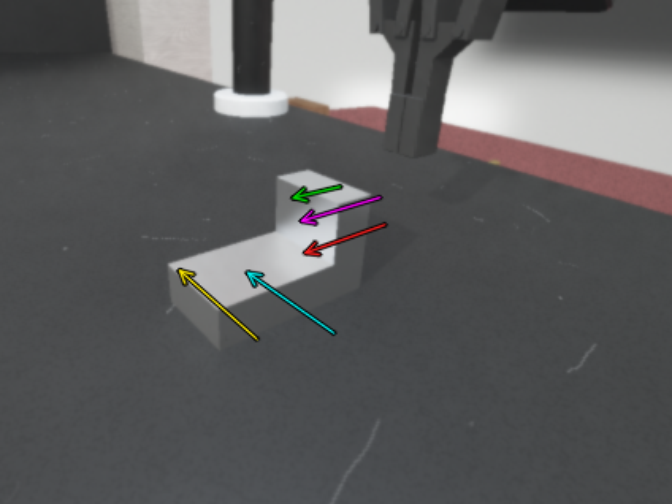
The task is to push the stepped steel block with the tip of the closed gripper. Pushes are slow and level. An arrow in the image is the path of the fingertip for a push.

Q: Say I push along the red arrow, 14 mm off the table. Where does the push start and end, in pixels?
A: From (385, 224) to (305, 252)

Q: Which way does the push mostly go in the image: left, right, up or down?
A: left

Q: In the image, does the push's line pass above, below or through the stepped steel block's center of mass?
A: Through it

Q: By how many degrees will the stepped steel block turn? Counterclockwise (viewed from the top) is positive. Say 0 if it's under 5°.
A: 0
